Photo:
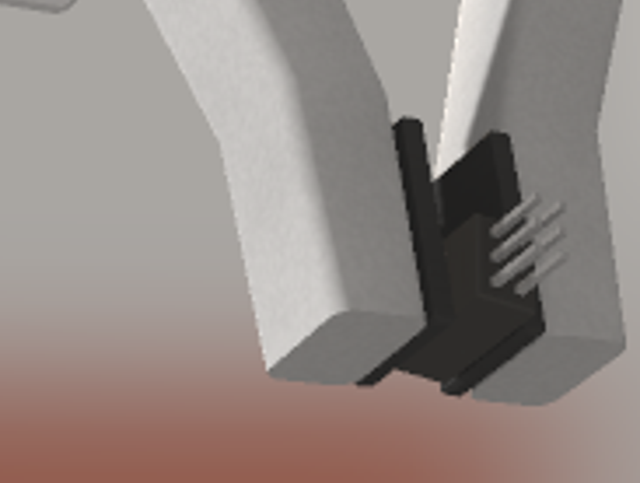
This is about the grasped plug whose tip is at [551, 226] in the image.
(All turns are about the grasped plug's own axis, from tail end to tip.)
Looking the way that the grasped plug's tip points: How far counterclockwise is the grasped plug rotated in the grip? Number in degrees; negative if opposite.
10.4
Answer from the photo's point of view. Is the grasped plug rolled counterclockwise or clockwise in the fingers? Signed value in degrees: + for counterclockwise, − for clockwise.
-10.4
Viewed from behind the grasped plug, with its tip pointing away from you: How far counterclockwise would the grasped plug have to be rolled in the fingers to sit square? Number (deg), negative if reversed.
-10.4
